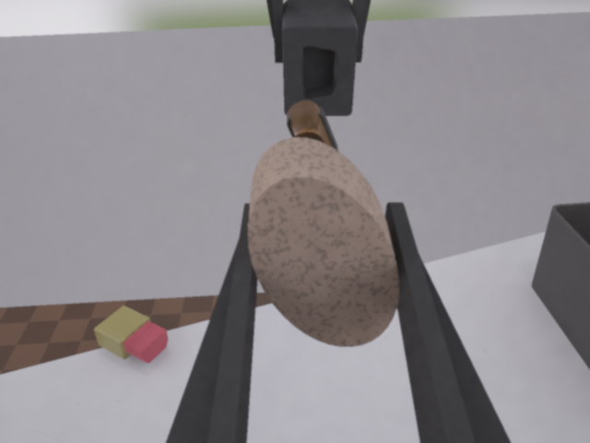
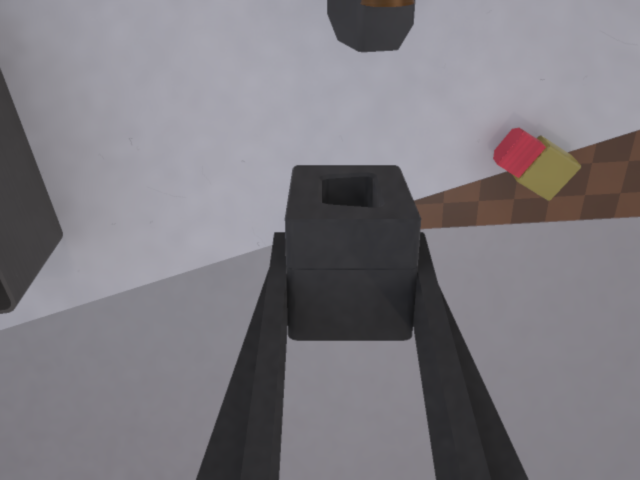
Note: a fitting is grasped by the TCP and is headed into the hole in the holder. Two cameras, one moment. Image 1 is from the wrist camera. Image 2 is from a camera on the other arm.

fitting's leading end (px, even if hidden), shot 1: (313, 126)
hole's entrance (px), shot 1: (319, 74)
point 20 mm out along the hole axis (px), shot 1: (321, 105)
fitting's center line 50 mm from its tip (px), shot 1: (322, 227)
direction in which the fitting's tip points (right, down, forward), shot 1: [-0.01, -0.54, 0.84]
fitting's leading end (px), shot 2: (365, 43)
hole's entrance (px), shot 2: (349, 188)
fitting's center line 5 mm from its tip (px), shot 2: (366, 14)
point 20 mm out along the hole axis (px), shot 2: (351, 80)
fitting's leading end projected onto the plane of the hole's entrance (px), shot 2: (361, 182)
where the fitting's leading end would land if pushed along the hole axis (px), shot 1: (311, 84)

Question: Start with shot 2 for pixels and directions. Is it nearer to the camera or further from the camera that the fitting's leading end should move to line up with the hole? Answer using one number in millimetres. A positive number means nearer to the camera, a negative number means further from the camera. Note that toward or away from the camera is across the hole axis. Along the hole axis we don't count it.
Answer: 3.6

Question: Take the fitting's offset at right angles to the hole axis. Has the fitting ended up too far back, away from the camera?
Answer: Yes

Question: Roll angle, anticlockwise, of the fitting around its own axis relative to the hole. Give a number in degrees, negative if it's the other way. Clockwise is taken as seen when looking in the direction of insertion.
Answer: 21.7

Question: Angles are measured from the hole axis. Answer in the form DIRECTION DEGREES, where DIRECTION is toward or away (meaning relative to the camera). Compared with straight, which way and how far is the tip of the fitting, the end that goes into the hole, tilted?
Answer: away 7.6
